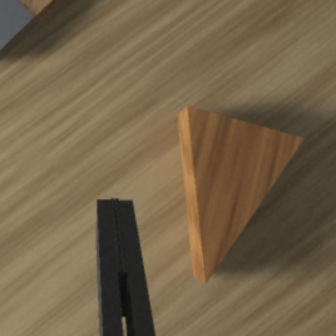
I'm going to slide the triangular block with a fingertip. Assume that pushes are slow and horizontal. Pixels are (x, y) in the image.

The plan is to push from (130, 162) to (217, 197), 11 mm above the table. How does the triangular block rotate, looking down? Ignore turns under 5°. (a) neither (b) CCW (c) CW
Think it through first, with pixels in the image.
In the image, it goes mostly right.
The center of mass is at (225, 176).
The push's line passes below the center of mass.
Pushing right, below the center of mass, turns it counterclockwise.
Answer: b
